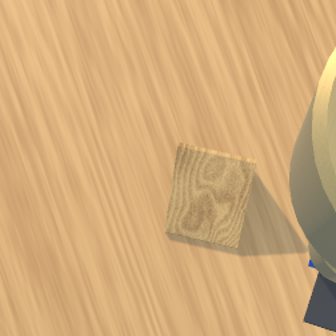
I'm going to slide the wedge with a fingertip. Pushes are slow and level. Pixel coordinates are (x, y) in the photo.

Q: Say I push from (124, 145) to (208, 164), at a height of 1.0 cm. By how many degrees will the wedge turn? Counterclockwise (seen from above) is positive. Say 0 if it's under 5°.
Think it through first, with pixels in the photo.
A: In the photo, it goes mostly right.
The center of mass is at (211, 187).
The push's line passes above the center of mass.
Pushing right, above the center of mass, turns it clockwise.
Answer: -21
